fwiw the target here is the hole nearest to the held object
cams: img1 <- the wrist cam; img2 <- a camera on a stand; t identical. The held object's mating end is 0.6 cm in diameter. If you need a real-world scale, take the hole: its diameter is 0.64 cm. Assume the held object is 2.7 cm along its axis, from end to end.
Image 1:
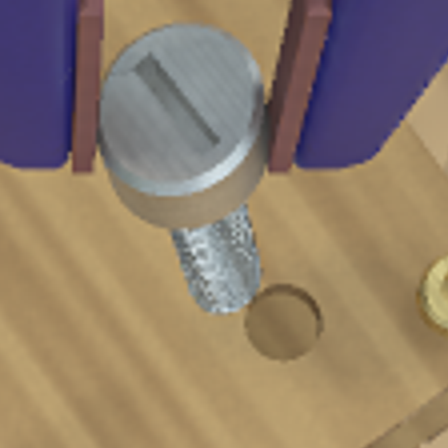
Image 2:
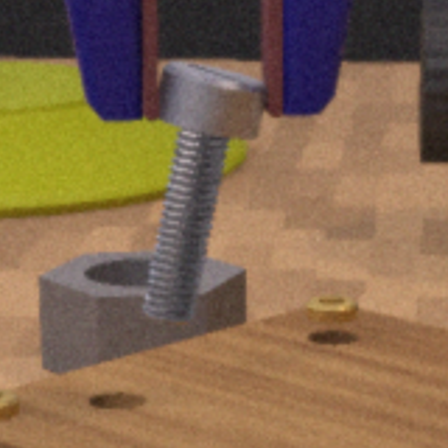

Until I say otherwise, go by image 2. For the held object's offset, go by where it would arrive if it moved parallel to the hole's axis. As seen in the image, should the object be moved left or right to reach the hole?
Left
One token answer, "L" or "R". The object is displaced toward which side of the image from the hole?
R
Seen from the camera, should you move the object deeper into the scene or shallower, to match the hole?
Shallower
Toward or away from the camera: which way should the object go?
Toward the camera
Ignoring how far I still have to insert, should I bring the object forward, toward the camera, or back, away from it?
I should bring it forward.
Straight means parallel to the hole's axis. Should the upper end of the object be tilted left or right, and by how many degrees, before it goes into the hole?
Left, 12 degrees
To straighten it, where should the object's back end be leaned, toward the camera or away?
It should be leaned toward the camera.
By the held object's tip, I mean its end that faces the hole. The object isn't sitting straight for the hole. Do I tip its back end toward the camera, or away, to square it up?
Toward
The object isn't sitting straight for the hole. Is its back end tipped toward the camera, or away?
Away
